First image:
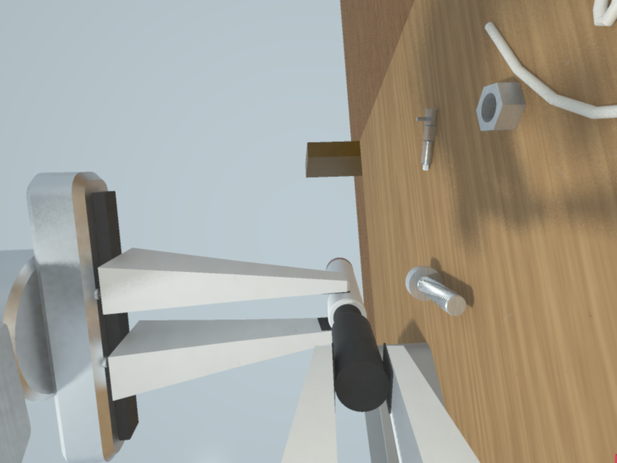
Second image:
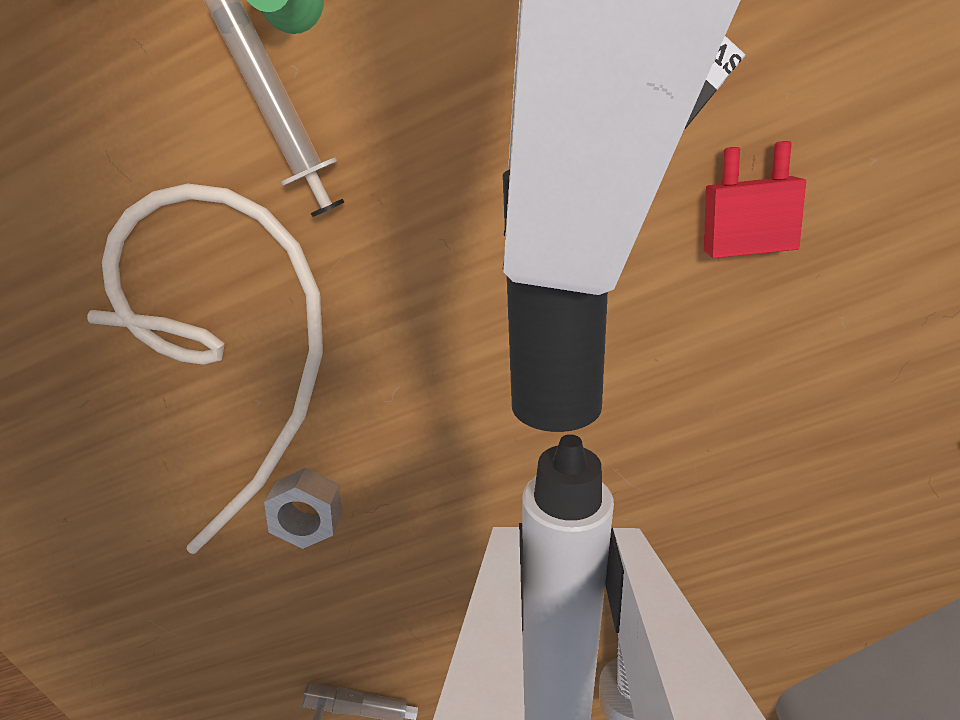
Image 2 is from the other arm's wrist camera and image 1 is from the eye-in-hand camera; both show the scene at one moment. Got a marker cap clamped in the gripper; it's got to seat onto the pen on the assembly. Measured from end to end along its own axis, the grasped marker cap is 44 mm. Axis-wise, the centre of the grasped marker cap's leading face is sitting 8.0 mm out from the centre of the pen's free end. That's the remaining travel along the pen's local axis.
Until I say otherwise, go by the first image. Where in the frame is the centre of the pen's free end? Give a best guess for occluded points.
(349, 330)
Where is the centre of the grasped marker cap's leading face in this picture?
(351, 331)
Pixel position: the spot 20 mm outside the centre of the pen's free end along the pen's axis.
(353, 351)
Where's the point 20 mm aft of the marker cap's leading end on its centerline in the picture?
(355, 352)
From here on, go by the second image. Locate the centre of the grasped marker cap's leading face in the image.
(556, 406)
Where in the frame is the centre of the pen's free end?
(570, 440)
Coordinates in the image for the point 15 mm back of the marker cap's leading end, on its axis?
(556, 337)
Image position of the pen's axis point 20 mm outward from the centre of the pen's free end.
(575, 352)
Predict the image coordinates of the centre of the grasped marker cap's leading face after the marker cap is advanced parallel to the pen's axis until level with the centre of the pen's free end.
(555, 440)
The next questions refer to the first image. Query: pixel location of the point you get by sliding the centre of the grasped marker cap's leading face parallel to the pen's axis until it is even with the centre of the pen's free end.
(350, 323)
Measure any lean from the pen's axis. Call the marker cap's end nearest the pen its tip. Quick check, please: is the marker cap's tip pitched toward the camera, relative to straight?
No
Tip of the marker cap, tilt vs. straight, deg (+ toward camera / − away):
-2°
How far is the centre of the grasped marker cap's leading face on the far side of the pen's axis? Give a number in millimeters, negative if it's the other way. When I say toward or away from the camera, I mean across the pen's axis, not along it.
-3.1
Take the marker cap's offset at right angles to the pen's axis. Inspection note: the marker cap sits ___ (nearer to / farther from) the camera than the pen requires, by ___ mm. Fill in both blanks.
Nearer to, 3.1 mm
